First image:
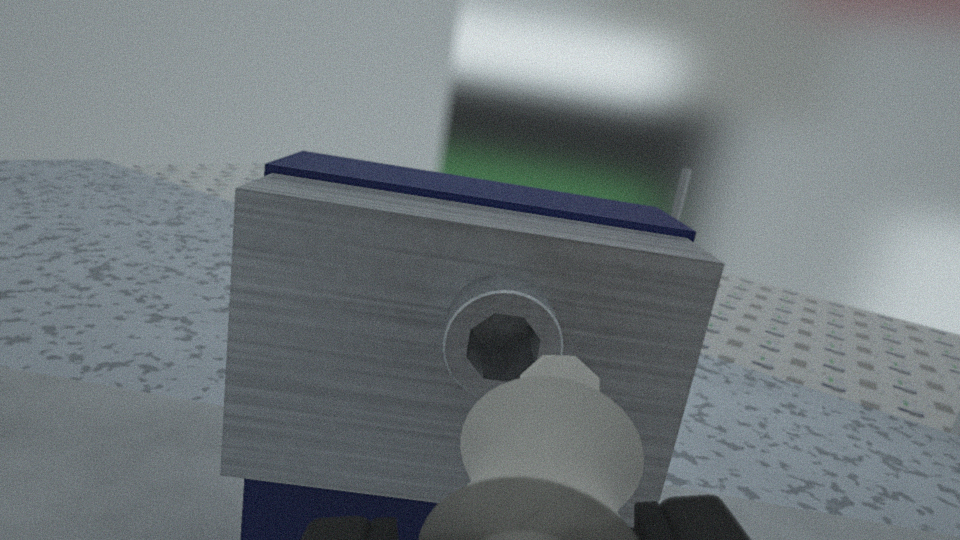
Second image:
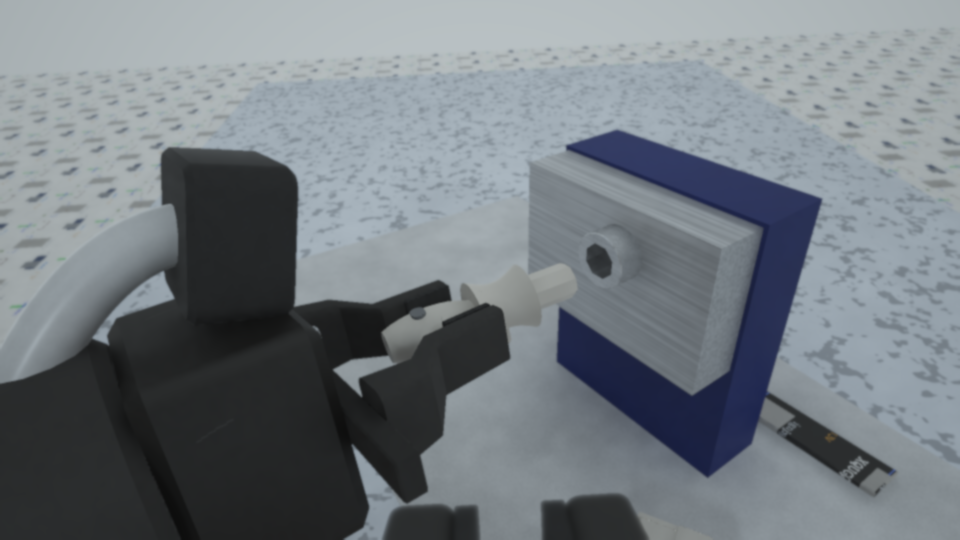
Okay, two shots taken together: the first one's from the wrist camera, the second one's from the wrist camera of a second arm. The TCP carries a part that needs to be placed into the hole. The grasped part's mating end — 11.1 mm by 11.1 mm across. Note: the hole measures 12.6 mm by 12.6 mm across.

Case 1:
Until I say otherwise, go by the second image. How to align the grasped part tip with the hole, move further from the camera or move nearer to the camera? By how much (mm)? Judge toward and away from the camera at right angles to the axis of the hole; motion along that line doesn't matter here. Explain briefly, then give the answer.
The second image: leading end at [569, 279], hole at [598, 261]
The first image: leading end at [560, 385], hole at [503, 348]
Let g be the gap along the axis, d the offset away from the second image's camera, and s the offset downward in the second image
s ≈ 1.4 mm
In the second image it looks 11.1 mm out along the axis: 0.77 g + 0.63 d = 11.1
In the first image it looks 7.6 mm across the axis (right is positive): -0.9 d + 0.43 s = 7.6
Solving: g = 20.8 mm, d = -7.8 mm
Answer: further, 7.8 mm

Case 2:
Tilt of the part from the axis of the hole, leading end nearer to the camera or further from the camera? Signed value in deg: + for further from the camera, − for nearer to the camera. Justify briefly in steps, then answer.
If it were straight, the part would be seen about 54° from end-on
It's seen about 66° from end-on
Its tail end leans 66 - 54 = 12° further from the camera, so its leading end points nearer to the camera
Answer: -12
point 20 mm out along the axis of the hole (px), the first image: [509, 402]
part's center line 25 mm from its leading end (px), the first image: [541, 503]
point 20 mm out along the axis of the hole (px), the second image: [556, 280]
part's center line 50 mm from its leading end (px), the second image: [428, 332]
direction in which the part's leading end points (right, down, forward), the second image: [0.90, -0.32, 0.28]
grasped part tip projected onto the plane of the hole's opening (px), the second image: [613, 259]
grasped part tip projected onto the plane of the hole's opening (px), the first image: [544, 332]

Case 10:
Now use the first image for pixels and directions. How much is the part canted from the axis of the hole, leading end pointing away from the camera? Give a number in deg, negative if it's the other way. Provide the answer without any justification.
-1

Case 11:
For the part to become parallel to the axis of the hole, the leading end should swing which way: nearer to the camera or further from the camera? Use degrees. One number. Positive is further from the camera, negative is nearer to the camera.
1

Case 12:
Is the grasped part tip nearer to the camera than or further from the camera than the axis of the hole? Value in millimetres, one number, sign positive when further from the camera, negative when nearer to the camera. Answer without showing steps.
-1.3

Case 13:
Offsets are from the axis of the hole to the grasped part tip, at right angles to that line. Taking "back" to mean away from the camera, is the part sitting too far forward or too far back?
too far forward
